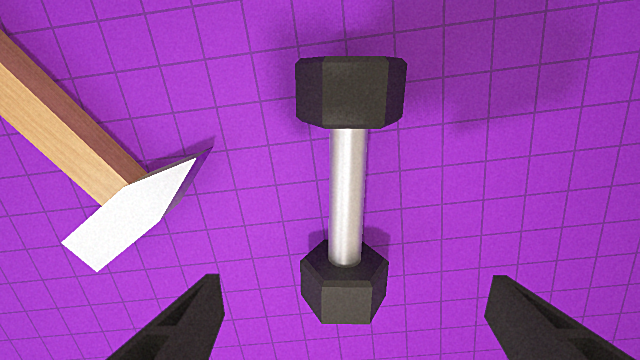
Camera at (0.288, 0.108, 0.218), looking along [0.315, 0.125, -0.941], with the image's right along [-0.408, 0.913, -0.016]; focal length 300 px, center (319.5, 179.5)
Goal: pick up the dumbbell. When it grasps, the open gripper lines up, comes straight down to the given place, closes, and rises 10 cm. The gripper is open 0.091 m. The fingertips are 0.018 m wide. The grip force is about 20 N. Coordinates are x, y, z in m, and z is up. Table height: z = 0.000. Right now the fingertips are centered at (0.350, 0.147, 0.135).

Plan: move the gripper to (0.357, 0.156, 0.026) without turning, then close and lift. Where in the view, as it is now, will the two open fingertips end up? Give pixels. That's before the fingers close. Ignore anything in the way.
(281, 198) and (412, 198)

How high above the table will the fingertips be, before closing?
0.026 m

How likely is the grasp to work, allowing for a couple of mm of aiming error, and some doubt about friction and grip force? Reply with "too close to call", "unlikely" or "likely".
likely
